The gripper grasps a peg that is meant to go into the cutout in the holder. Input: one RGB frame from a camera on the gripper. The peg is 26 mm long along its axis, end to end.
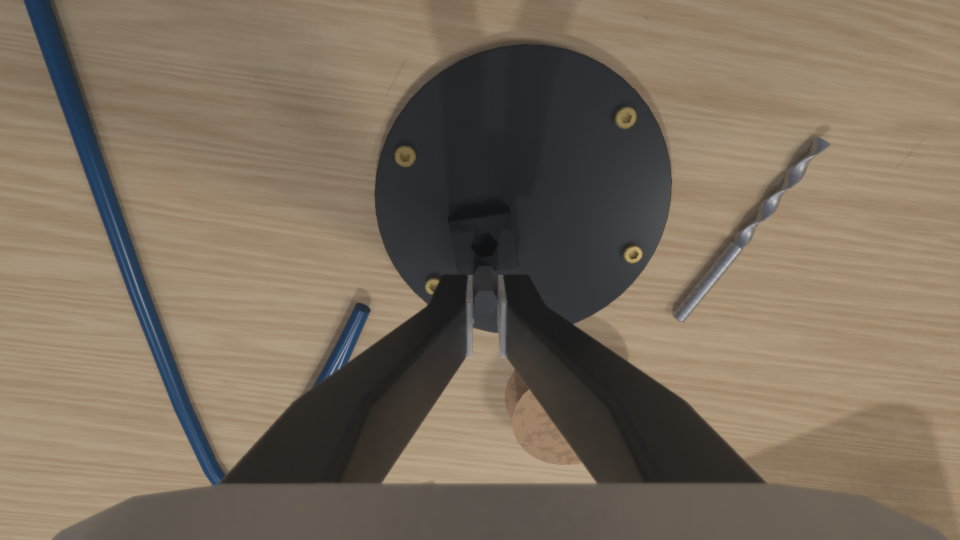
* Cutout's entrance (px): [484, 245]
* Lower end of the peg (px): [484, 275]
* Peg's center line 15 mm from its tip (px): [485, 290]
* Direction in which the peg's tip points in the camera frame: [0.00, -0.28, 0.96]
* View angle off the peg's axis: 17.1°
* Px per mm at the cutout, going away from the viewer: 2.9
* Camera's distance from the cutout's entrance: 16.7 cm

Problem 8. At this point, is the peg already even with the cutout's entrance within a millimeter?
Yes
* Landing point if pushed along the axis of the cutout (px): [484, 275]
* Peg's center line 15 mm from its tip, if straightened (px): [486, 295]

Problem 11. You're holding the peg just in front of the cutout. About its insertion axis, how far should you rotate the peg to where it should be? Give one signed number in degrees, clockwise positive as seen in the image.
-9.5°

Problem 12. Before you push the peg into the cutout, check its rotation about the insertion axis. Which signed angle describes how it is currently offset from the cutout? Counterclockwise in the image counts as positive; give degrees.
-9.5°

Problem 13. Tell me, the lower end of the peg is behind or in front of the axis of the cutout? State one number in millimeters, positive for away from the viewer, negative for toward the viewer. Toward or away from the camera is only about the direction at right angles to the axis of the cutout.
10.6

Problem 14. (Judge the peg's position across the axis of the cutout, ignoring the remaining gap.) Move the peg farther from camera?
No

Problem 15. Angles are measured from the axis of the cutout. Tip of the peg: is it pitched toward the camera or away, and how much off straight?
Away, 6.6°

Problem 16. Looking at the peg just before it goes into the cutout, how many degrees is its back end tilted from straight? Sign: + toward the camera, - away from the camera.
+6.6°
